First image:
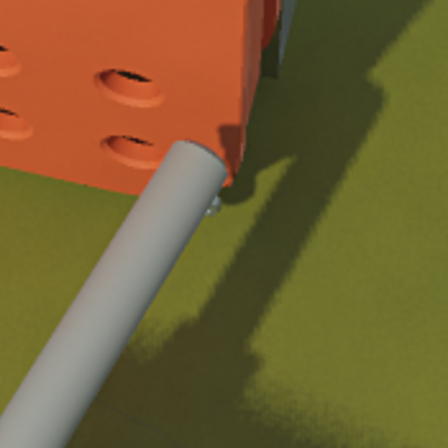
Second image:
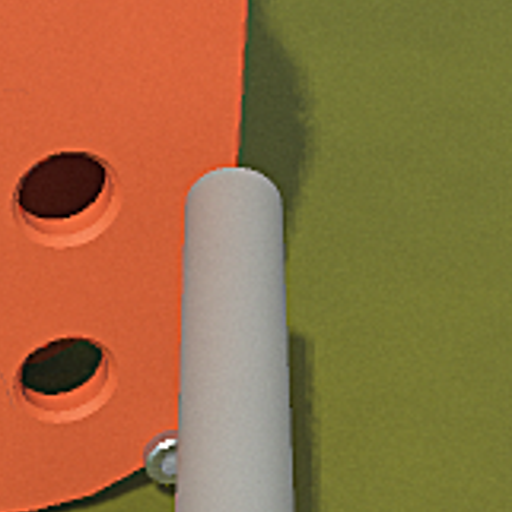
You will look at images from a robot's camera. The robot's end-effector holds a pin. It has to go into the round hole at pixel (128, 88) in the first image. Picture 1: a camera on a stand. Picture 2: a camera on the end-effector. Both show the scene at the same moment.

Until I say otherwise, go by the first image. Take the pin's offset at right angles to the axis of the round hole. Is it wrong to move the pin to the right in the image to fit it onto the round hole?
Yes
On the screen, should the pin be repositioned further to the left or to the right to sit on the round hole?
It should be repositioned further to the left.
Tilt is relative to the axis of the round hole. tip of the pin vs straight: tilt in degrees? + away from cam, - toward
-3°
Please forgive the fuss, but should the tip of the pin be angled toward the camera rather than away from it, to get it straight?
No
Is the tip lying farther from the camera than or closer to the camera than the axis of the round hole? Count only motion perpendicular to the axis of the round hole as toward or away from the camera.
Closer
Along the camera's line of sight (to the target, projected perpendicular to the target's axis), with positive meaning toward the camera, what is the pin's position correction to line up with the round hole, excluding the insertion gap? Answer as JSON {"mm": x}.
{"mm": -5.4}
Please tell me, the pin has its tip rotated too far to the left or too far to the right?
Too far to the right.
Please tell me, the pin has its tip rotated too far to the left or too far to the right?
Too far to the right.
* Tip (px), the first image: (203, 154)
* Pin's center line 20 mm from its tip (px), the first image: (127, 279)
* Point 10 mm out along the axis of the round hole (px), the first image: (109, 152)
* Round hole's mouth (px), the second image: (67, 199)
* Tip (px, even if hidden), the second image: (233, 202)
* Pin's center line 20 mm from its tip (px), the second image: (234, 335)
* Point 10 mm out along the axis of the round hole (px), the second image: (91, 258)
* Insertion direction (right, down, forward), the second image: [-0.28, -0.55, 0.79]
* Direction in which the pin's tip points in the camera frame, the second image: [0.00, -0.58, 0.82]
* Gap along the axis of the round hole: 9.0 mm
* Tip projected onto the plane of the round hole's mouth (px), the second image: (206, 151)
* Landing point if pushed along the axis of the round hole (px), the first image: (219, 96)
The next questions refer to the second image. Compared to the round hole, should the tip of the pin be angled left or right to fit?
Left.
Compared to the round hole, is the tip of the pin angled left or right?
Right.
